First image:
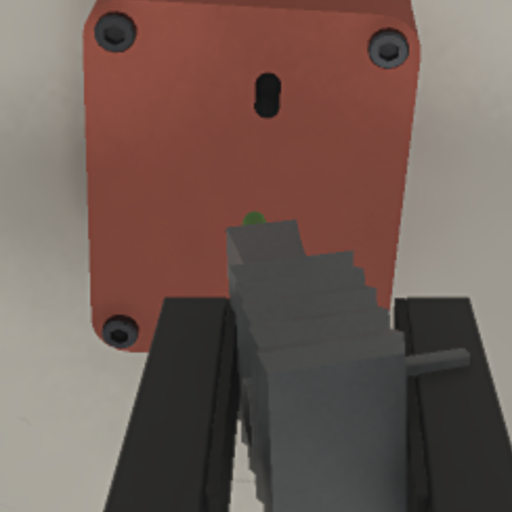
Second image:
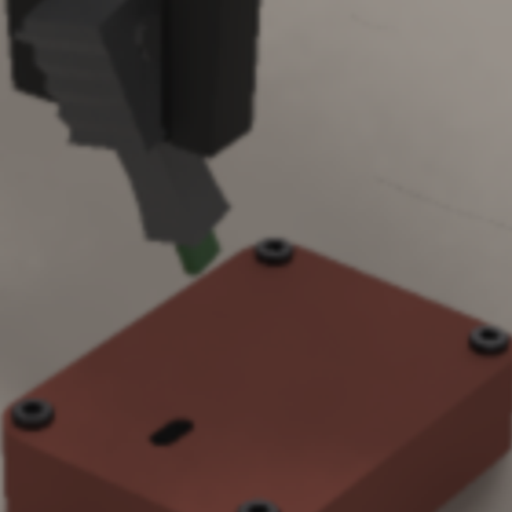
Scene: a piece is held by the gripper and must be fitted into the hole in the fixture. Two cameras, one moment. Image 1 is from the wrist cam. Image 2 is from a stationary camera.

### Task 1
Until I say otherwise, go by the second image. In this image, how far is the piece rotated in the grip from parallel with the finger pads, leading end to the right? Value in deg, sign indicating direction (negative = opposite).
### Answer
13.0
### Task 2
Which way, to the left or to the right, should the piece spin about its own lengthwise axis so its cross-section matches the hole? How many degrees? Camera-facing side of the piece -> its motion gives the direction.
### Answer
left, 3.8°
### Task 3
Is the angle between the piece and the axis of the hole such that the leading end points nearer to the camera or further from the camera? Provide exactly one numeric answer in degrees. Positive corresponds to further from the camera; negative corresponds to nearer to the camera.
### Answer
2.7
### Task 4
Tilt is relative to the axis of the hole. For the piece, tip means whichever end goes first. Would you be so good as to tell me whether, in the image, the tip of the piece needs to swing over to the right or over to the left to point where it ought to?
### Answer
It needs to swing 17.7° over to the left.
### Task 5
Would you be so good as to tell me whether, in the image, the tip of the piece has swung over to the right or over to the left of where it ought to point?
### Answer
It has swung 17.7° over to the right.
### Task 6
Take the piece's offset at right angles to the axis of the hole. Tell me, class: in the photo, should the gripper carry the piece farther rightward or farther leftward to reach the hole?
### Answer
It should carry it farther leftward.
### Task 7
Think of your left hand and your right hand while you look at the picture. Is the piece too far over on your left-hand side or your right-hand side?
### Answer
It's too far over on the right-hand side.
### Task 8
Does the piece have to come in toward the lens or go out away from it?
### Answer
in
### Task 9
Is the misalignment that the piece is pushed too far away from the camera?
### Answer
Yes
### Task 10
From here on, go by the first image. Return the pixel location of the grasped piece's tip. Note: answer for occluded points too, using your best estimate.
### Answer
(254, 235)
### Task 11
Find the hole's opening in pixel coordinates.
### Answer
(267, 95)
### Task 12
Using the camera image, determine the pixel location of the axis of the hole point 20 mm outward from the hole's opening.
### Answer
(261, 161)
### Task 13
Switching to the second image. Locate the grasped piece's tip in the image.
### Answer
(203, 261)
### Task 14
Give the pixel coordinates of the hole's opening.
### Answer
(171, 432)
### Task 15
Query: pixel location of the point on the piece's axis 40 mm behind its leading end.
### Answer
(117, 43)
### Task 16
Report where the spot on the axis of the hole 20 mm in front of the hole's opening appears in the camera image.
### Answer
(170, 324)
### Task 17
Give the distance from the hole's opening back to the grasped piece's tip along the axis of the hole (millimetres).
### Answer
27.7 mm
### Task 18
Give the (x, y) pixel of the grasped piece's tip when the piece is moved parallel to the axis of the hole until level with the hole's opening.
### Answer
(203, 411)
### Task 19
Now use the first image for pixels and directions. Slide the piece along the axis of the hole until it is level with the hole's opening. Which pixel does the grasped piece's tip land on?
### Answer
(263, 134)
